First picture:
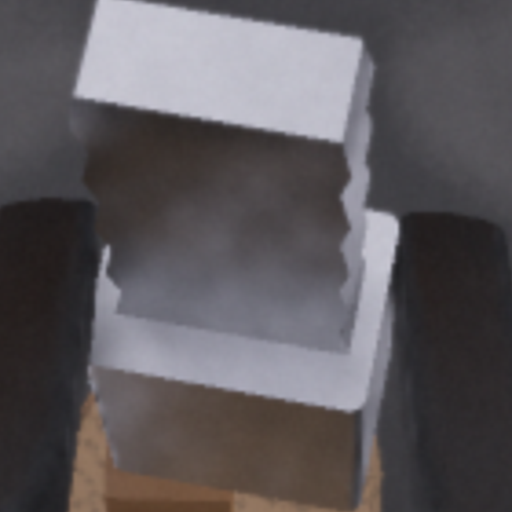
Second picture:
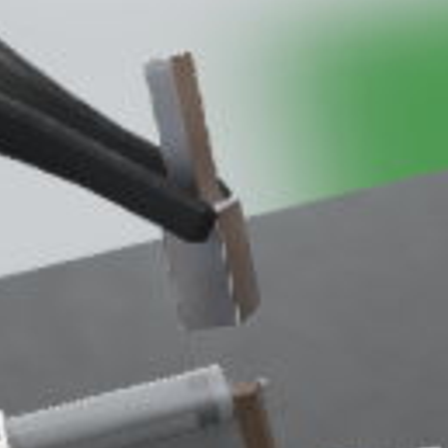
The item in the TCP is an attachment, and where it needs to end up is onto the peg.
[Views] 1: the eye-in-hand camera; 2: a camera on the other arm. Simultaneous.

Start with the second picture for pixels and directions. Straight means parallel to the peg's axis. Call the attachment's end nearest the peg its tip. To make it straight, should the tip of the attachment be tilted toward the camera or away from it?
The tip should be tilted 2° away from the camera.

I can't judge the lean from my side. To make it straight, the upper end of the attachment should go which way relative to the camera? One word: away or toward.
toward

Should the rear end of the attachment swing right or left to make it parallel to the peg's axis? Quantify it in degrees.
Left, 2 deg

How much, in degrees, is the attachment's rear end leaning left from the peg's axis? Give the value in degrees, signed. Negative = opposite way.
-2

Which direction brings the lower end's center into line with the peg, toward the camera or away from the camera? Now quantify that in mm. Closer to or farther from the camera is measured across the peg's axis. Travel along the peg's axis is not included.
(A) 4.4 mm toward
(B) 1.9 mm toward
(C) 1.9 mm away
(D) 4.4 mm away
D

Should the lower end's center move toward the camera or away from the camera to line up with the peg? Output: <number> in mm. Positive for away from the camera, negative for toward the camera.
4.4

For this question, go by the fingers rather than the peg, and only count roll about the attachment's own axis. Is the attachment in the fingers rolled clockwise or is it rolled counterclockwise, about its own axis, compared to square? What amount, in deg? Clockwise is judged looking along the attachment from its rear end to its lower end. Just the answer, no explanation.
Clockwise, 10 deg

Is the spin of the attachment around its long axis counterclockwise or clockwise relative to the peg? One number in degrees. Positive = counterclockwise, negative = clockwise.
-9

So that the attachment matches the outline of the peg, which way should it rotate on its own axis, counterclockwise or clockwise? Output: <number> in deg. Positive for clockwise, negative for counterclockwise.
-9

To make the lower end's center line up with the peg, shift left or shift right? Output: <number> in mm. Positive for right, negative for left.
0.8

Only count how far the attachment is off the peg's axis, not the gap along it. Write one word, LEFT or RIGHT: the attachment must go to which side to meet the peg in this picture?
RIGHT
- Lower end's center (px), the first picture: (253, 406)
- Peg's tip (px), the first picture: (167, 467)
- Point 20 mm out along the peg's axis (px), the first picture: (154, 354)
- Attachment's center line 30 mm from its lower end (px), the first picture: (228, 155)
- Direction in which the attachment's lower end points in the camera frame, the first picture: [0.02, 0.37, 0.93]
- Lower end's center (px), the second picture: (223, 318)
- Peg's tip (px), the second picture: (245, 387)
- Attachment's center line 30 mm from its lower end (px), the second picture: (178, 109)
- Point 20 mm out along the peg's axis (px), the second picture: (214, 260)
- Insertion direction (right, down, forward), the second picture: [0.18, 0.90, 0.39]
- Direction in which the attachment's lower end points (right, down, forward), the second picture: [0.15, 0.92, 0.36]
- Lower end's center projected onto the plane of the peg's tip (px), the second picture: (242, 396)
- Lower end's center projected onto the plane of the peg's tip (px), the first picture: (252, 470)
